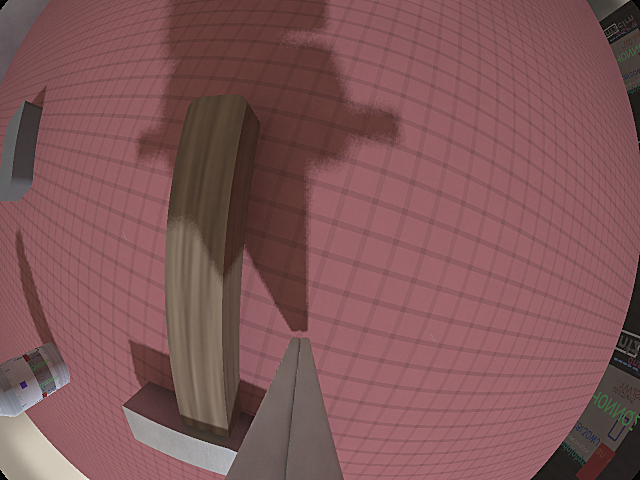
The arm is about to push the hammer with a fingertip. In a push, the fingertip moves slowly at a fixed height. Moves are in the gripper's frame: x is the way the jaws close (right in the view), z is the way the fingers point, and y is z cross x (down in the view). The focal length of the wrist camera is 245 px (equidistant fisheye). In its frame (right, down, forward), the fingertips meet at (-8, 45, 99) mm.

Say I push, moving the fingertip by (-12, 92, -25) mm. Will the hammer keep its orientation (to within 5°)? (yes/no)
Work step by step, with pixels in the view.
The push goes from (301, 344) to (288, 468).
In the view, it goes mostly down.
The center of mass is at (205, 428). Projected to the push's height, it's at (209, 421).
The push's line passes right of the center of mass.
Pushing down, right of the center of mass, turns it clockwise.
Answer: no
